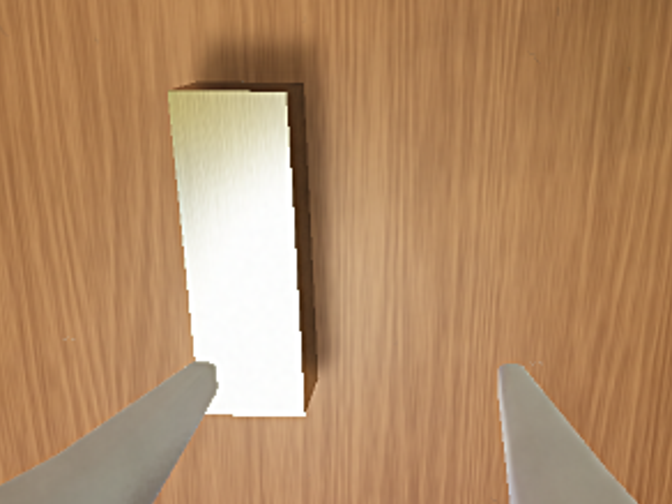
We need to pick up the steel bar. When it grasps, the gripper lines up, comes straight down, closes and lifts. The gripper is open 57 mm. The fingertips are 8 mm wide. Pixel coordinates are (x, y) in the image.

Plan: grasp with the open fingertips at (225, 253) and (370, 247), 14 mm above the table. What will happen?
A finger hits the steel bar on the way in.
